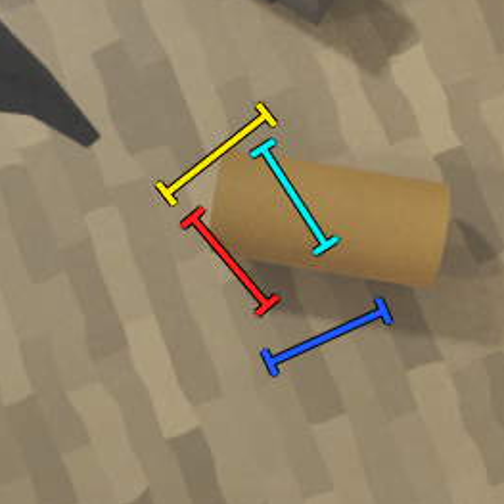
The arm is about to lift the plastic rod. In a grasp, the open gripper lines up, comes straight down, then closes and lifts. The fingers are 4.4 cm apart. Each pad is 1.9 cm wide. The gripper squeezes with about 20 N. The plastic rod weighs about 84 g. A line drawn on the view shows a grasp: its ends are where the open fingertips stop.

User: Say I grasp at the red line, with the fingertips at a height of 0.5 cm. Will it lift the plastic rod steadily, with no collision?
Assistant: No
